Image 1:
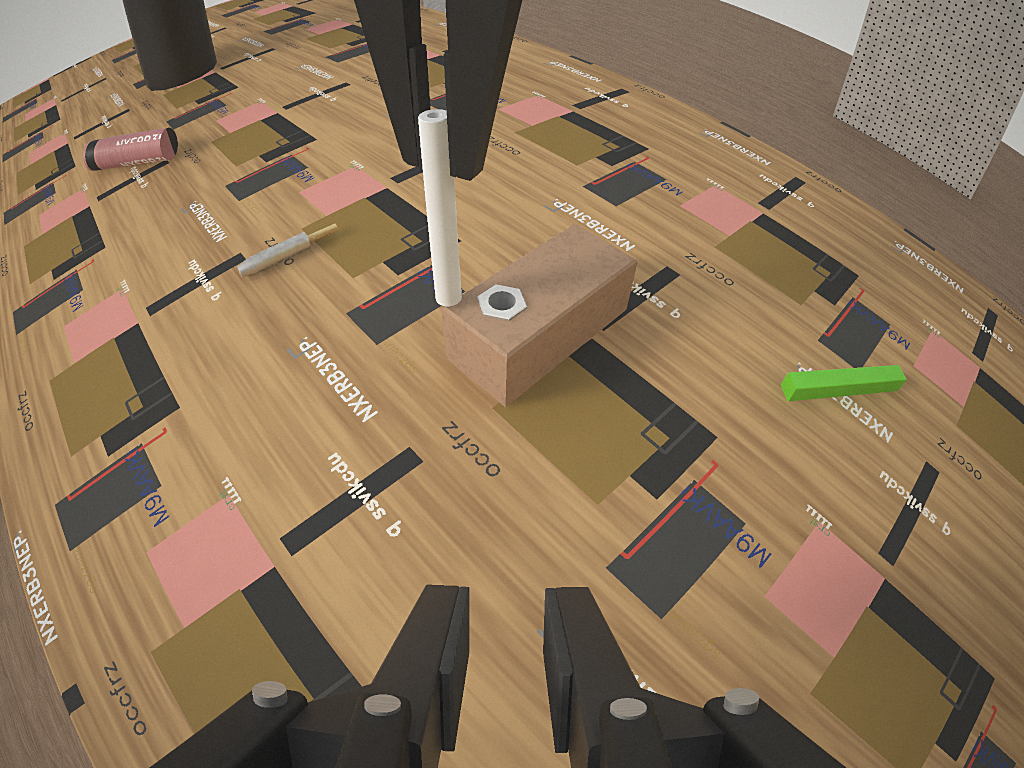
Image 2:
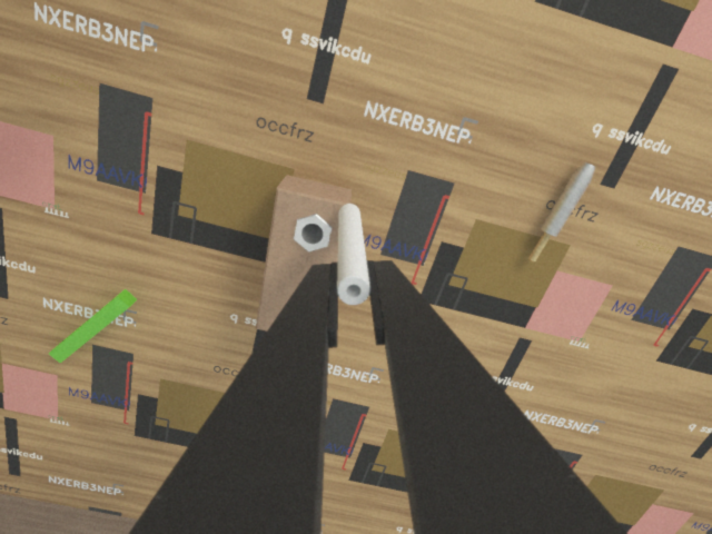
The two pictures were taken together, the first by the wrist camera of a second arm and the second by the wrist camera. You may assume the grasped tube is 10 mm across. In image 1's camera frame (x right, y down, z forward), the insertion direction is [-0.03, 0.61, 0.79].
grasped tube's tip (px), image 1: [448, 297]
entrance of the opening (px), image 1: [502, 300]
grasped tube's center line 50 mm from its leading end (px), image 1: [439, 185]
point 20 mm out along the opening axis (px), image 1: [502, 260]
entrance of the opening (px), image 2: [312, 233]
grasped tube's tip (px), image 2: [349, 214]
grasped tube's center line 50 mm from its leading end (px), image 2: [351, 256]
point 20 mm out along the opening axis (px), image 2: [307, 249]
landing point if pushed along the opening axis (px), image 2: [349, 213]
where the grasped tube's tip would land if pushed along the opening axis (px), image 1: [448, 298]
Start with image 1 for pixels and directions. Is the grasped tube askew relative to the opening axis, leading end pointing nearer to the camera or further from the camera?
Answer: nearer
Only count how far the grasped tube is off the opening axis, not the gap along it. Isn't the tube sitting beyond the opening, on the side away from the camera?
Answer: Yes
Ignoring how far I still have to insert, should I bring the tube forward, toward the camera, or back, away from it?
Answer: I should bring it forward.
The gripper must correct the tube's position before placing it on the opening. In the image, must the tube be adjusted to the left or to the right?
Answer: To the right
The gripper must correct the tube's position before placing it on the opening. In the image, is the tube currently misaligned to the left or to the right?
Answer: To the left
